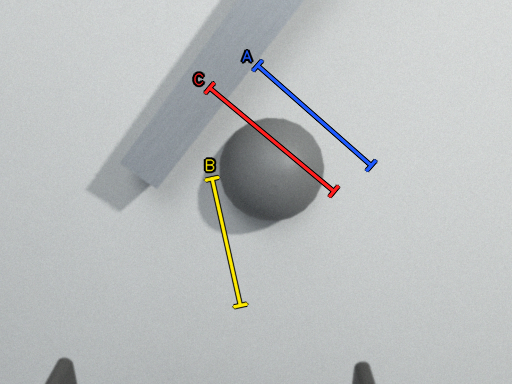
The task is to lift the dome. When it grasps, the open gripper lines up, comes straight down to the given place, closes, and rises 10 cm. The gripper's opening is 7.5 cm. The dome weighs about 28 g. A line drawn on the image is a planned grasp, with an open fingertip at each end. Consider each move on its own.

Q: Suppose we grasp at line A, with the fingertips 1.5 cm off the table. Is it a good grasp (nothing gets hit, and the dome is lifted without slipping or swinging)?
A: No

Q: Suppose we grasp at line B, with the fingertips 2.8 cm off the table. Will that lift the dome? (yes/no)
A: no
